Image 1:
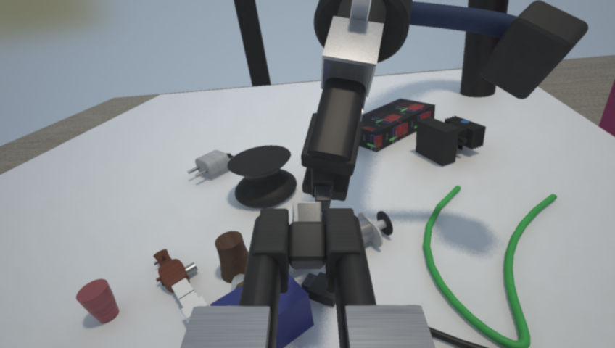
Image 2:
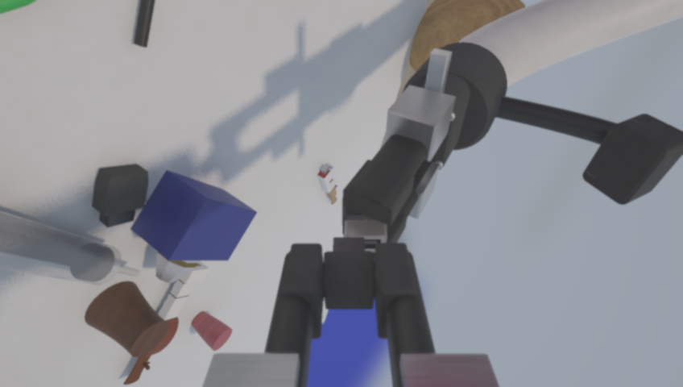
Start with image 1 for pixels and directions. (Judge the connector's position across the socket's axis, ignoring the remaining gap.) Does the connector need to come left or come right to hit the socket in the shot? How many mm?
Left, 7.1 mm
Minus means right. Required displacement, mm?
7.1 mm
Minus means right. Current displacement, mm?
-7.1 mm
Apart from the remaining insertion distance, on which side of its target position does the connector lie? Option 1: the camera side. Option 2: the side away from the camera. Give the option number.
2
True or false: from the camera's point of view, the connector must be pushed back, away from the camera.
False
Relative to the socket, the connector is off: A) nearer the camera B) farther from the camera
B
